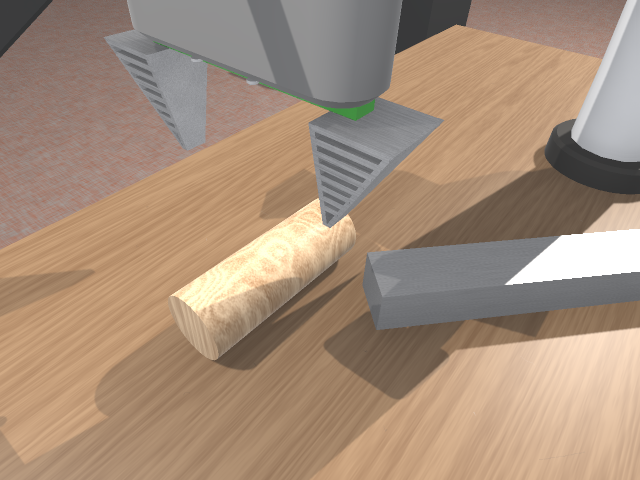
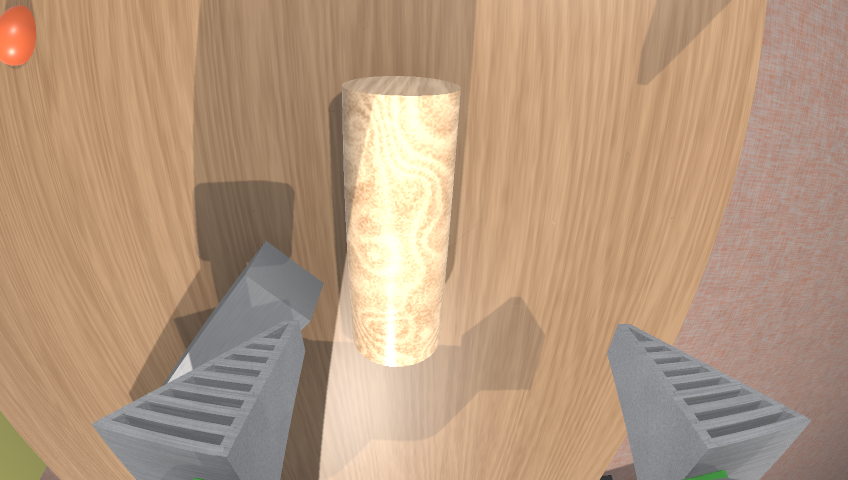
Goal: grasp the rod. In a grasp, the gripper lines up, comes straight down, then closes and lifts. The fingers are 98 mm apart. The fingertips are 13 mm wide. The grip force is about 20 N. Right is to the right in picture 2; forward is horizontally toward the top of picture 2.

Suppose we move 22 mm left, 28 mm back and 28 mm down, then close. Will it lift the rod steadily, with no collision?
No.
